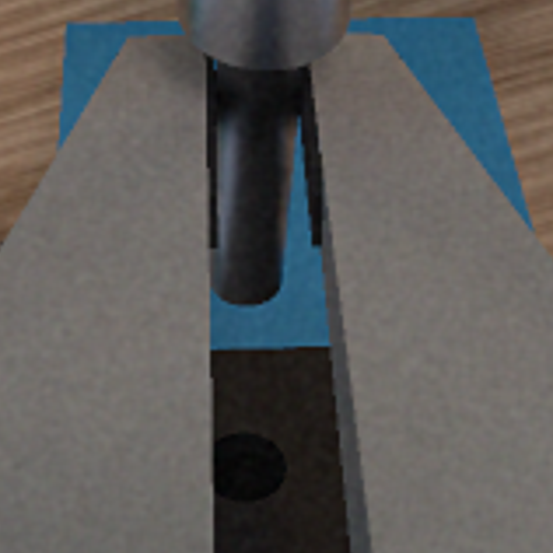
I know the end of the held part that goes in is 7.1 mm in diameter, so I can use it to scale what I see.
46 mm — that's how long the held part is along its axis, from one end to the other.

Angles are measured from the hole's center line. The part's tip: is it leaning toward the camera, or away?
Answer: away
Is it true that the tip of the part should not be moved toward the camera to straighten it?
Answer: No
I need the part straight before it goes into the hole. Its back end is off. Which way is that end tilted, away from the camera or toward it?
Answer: Toward the camera.
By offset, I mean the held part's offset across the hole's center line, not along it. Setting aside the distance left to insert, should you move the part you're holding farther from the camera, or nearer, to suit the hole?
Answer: Nearer
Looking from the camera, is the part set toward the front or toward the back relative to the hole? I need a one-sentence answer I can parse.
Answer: It is set toward the back.
